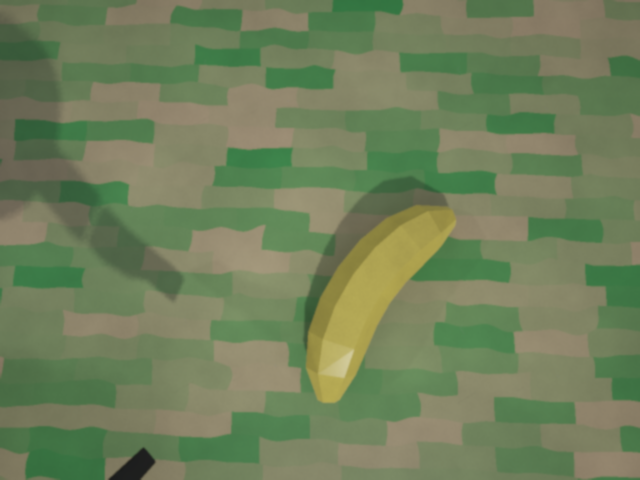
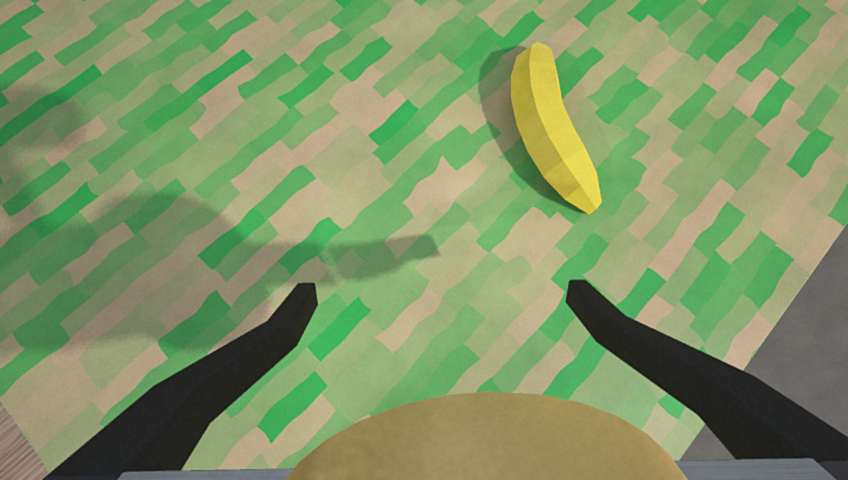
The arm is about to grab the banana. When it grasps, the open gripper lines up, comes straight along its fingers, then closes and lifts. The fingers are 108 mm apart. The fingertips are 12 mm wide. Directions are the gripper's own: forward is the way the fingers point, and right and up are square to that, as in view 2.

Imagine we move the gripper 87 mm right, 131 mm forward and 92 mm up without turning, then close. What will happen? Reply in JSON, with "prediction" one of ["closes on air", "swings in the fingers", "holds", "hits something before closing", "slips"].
{"prediction": "holds"}
